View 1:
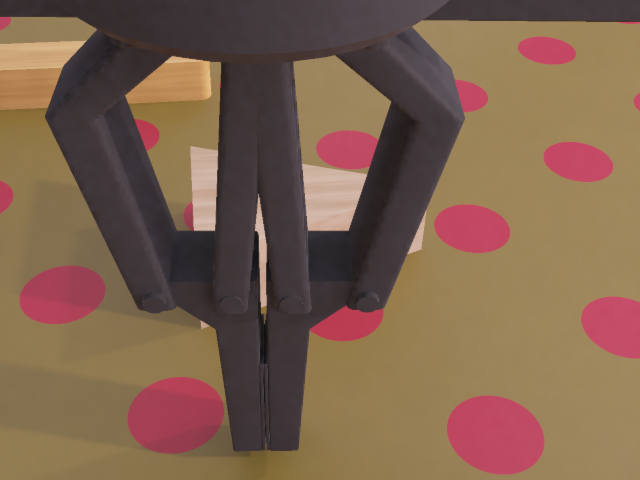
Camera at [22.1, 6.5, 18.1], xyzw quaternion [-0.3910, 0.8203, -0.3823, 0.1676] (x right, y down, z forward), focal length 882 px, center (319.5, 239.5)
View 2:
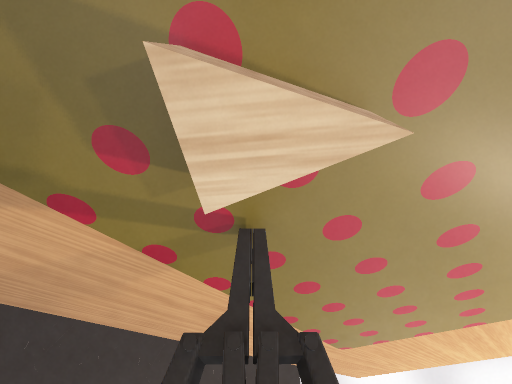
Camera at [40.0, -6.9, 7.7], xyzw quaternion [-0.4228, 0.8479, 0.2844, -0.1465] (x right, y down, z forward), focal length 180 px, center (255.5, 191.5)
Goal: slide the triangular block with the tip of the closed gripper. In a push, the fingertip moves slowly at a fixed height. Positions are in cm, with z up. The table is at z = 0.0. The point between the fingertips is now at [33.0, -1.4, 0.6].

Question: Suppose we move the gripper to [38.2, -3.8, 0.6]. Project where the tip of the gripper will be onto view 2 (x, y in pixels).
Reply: [220, 152]

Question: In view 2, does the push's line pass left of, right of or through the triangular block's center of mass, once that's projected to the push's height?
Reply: Left of it

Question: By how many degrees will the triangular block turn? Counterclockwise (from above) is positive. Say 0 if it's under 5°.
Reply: -30
